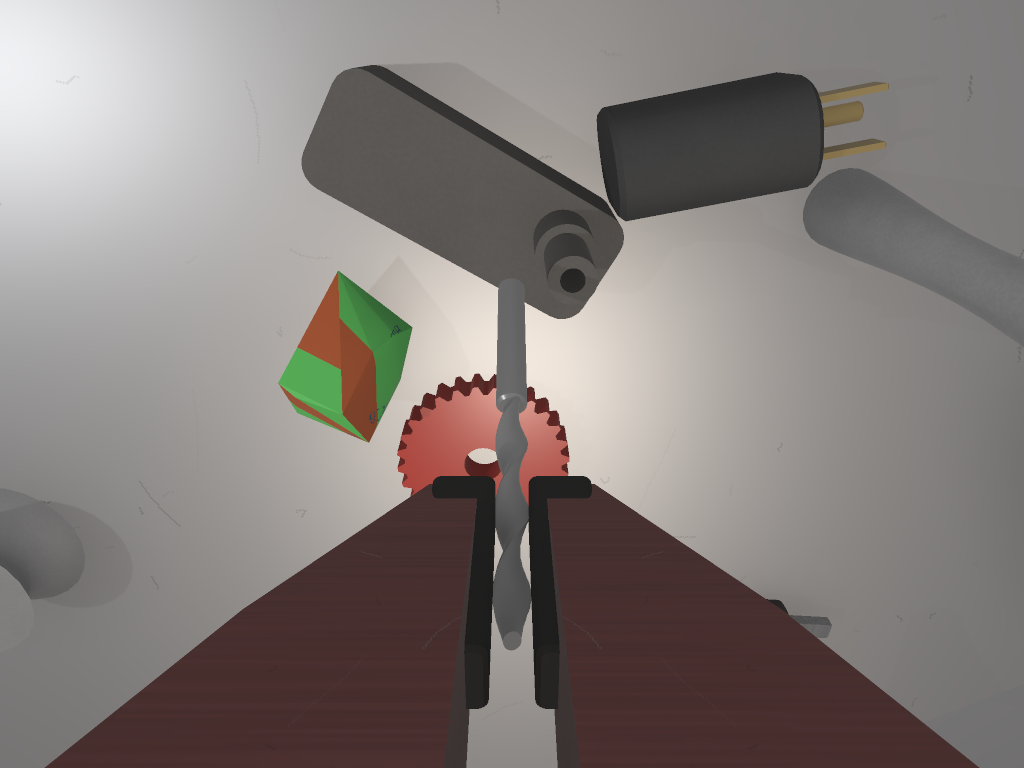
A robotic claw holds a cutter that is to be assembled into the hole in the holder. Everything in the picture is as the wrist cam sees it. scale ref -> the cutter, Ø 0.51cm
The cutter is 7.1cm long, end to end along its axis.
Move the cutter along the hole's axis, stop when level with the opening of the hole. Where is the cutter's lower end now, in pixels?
(511, 274)
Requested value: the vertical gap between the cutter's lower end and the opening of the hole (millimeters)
8.5
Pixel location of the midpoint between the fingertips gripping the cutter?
(511, 499)
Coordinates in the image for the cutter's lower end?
(511, 287)
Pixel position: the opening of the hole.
(572, 280)
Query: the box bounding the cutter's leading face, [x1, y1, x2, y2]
[501, 278, 521, 295]
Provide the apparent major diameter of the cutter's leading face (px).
21
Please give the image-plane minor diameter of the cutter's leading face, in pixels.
17
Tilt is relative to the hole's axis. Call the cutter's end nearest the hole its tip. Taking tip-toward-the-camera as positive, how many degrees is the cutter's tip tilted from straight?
18 degrees
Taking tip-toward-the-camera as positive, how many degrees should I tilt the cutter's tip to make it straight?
-18 degrees
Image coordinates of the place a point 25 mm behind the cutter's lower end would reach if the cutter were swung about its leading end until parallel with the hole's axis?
(511, 336)
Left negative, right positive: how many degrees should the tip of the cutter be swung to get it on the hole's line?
-2°
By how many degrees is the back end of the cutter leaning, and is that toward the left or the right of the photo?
2°, toward the left.
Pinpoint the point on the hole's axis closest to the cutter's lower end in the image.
(576, 294)
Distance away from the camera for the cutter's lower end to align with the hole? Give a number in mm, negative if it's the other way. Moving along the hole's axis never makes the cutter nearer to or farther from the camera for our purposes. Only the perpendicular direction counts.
3.2
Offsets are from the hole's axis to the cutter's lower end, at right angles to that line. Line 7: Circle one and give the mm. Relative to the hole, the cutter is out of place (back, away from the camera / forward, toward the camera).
Forward, toward the camera, 3.2 mm
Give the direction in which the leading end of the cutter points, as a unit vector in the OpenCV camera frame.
[0.00, -0.70, 0.72]
